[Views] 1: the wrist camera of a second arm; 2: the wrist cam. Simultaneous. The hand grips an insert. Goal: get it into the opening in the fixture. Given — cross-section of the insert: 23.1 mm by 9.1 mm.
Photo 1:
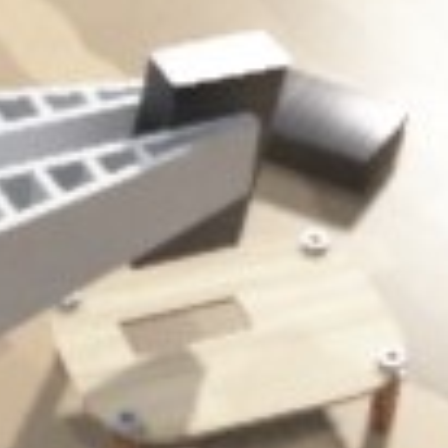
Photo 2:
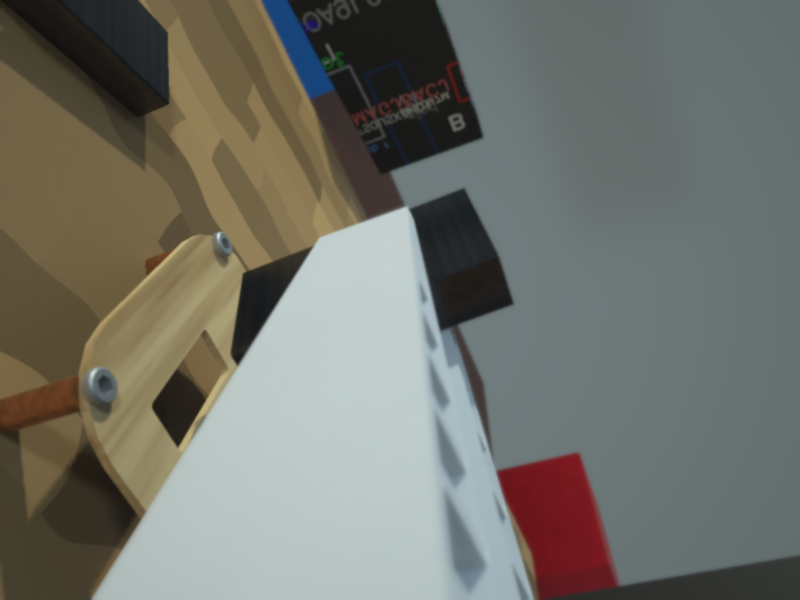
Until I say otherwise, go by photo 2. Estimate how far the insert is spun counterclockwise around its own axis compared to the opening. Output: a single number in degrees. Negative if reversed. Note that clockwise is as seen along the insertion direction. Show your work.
Across its tip, its midline runs from [237, 309] to [263, 350]
Matched to the opening, that would run from [237, 306] to [263, 353]
So it's rolled about 10° counterclockwise
Answer: 10
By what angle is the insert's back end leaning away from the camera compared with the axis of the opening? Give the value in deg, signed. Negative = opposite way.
8
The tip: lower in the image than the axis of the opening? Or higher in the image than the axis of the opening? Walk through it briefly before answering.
Tip at [250, 330], opening at [194, 386]
Gap along the axis ≈ 14.7 mm
Pushed straight in, it lands at [173, 354]
Its miss has a component of 36.3 px up in the image
Scale that way ≈ 5.93 px/mm
Offset = 36.3 / 5.93 = 6.1 mm
Answer: Higher
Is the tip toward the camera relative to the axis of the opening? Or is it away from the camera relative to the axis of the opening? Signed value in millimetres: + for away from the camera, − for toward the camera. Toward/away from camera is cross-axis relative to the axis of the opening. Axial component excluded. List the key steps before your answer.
Photo 2: tip at [250, 330], opening at [194, 386]
Photo 1: tip at [174, 242], opening at [185, 325]
Let g be the gap along the axis, d the offset away from photo 2's camera, and s the offset downward in photo 2
s ≈ -6.1 mm
In photo 2 it looks 10.5 mm out along the axis: 0.84 g + 0.54 d + 0.02 s = 10.5
In photo 1 it looks -2.9 mm across the axis (right is positive): 1.0 d - 0.03 s = -2.9
Solving: g = 14.6 mm, d = -3.1 mm
Answer: -3.1
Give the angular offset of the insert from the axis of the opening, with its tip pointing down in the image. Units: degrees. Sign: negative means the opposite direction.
3
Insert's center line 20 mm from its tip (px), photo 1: [196, 154]
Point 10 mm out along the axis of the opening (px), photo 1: [188, 285]
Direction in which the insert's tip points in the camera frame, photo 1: [-0.13, 0.75, 0.65]
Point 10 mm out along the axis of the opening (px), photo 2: [245, 371]
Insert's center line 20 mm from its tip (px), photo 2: [366, 287]
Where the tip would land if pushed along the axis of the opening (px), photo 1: [171, 301]
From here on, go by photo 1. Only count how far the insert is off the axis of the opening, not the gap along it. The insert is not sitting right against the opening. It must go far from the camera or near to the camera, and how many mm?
Near to the camera, by 6.2 mm.
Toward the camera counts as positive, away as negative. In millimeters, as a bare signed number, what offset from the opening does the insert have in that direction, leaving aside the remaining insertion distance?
-6.2
